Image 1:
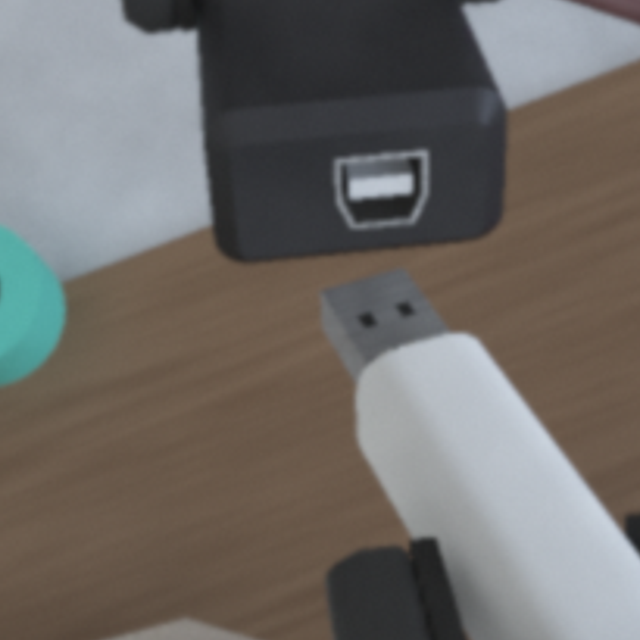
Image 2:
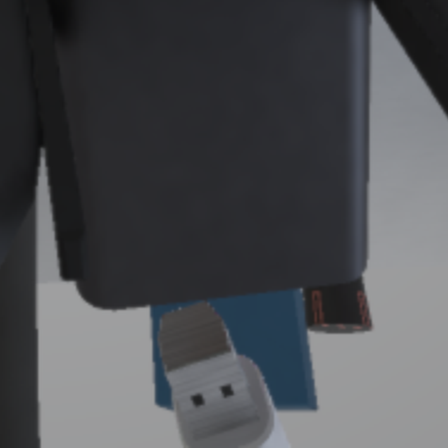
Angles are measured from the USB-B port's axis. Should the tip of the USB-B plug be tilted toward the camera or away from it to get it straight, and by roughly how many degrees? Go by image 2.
Away from the camera, 3.8°
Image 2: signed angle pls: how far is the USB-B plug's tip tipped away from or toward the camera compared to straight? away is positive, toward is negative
-3.8°
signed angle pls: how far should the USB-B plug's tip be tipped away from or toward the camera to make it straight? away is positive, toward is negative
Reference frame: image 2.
+3.8°
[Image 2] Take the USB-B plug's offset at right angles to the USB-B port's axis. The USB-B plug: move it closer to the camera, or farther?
Closer
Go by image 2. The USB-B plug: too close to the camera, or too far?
Too far
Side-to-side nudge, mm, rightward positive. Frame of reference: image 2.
4 mm
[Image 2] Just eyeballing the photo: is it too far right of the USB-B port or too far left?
It's too far left.
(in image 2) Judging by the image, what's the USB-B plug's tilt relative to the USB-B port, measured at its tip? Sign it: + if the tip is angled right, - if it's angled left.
-14.7°
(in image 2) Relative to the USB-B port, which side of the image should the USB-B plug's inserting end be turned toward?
Right
